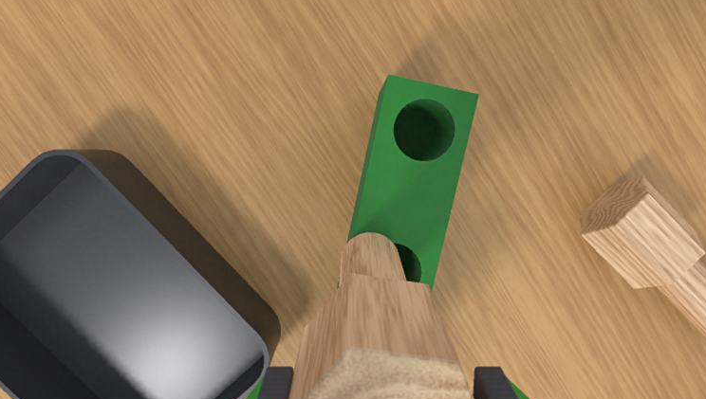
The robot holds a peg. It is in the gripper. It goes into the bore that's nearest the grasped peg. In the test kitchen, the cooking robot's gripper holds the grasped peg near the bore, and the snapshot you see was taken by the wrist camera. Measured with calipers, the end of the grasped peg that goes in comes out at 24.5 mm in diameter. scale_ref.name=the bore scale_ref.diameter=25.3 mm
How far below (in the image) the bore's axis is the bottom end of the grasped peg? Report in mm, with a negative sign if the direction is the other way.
-5
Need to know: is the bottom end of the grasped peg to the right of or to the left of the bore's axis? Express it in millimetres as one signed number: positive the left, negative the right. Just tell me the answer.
+9
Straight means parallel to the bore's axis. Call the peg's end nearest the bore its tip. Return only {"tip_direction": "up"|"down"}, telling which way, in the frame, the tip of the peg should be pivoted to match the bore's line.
{"tip_direction": "down"}
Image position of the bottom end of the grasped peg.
(369, 260)
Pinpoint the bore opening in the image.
(391, 272)
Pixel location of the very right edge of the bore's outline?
(421, 272)
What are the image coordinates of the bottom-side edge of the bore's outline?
(391, 301)
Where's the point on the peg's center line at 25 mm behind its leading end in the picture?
(372, 281)
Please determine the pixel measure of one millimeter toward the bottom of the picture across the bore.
2.3
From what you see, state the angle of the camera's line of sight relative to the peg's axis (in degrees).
18
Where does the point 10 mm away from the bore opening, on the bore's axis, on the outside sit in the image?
(393, 278)
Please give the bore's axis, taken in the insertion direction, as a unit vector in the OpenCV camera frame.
[-0.01, -0.13, 0.99]
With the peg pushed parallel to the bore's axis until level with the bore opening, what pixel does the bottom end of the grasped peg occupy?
(369, 259)
